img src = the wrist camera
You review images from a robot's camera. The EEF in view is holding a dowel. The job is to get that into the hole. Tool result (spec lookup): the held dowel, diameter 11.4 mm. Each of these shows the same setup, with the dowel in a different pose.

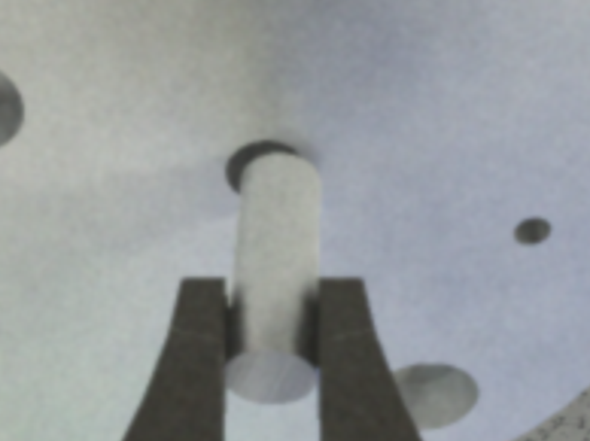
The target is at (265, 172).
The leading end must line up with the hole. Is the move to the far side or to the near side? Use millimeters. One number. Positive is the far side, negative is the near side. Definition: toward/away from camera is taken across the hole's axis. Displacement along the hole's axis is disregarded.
-0.7

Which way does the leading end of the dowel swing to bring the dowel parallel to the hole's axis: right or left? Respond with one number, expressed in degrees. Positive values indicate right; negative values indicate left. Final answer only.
-4

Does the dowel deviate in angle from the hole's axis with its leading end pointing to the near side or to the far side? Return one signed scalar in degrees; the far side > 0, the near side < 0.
-4

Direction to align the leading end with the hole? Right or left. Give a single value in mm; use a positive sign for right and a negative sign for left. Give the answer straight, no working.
-2.1
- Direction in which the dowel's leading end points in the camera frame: [0.05, -0.73, 0.68]

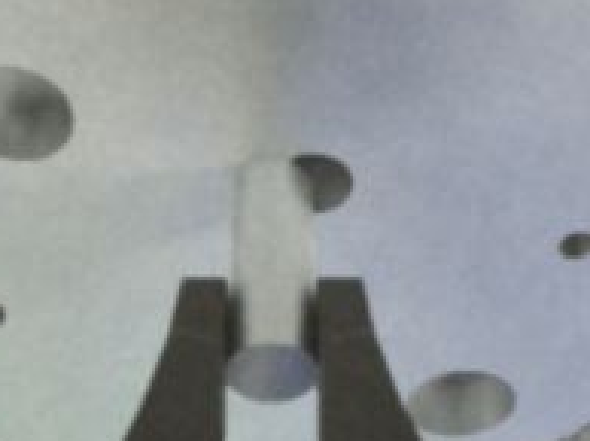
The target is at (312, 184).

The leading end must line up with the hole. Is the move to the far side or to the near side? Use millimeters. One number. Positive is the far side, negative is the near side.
-0.7

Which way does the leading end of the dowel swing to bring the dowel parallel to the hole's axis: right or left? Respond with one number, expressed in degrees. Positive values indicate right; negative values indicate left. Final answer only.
0

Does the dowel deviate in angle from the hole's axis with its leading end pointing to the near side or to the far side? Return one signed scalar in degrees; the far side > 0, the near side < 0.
+2

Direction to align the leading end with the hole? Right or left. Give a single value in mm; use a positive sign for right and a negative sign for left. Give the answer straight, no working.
+5.8
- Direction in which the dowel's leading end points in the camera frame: [0.00, -0.69, 0.73]

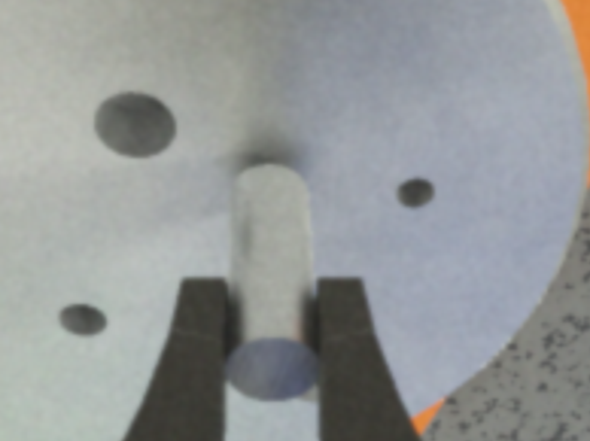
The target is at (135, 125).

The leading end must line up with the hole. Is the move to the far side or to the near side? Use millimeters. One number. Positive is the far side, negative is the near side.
-7.8

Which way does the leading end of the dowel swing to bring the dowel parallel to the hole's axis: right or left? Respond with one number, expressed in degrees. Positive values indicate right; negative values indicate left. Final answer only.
+1

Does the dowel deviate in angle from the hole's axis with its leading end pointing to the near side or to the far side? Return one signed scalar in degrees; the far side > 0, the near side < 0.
+3

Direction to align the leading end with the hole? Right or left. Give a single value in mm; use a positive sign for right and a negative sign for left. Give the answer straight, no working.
-19.8
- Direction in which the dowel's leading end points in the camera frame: [-0.02, -0.65, 0.76]

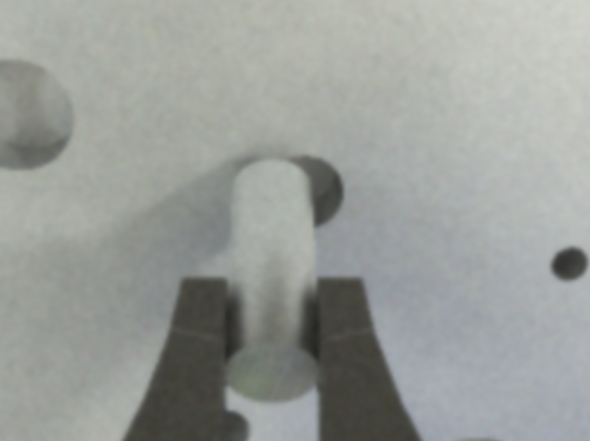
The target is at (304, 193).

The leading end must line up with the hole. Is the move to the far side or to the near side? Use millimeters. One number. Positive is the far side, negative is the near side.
+2.0

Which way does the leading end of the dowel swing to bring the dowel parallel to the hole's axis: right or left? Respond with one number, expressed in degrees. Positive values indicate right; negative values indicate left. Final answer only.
-5

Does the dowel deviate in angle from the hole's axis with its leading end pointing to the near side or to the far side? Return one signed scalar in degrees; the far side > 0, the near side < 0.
-20

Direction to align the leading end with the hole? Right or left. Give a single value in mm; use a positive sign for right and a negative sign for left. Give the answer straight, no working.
+4.6
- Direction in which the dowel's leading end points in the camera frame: [0.00, -0.69, 0.73]

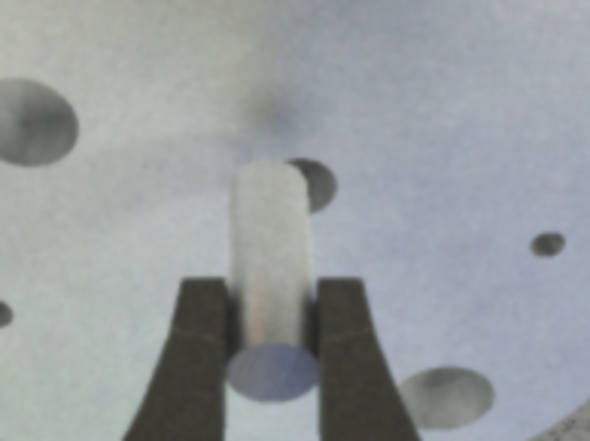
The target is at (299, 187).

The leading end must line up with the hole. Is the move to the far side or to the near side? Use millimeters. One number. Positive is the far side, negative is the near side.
+7.0

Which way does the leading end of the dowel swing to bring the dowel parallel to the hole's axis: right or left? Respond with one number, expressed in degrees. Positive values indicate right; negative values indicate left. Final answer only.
+1

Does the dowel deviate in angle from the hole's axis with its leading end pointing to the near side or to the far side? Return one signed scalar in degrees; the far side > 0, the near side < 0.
0

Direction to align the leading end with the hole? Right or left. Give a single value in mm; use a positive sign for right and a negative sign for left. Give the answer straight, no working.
+4.8
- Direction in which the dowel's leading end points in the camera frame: [-0.02, -0.69, 0.73]

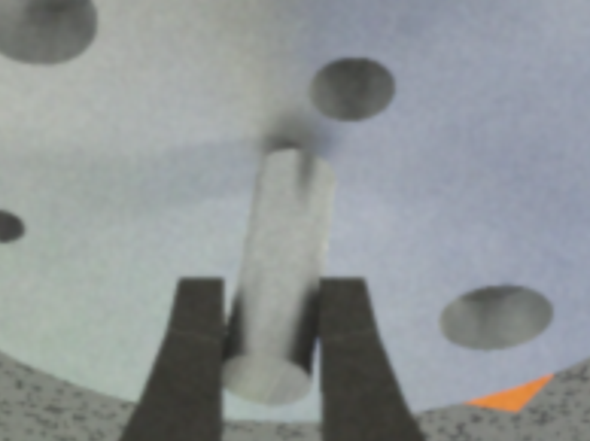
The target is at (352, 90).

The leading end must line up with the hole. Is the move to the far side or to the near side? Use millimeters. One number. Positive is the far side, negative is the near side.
-12.8

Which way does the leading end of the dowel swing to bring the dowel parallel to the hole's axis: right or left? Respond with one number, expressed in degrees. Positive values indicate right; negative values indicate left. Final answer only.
-7

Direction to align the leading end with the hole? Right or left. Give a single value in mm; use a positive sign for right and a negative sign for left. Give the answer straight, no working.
+8.3
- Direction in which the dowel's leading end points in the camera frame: [0.13, -0.76, 0.63]
